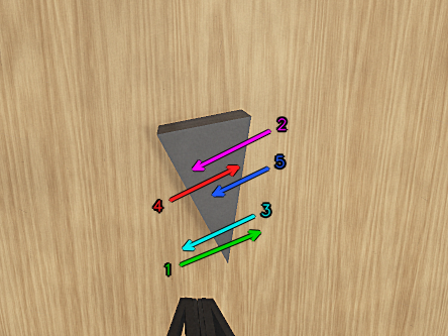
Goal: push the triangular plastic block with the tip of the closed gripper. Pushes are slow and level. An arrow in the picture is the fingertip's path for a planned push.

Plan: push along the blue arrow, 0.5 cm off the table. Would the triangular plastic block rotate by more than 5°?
Yes
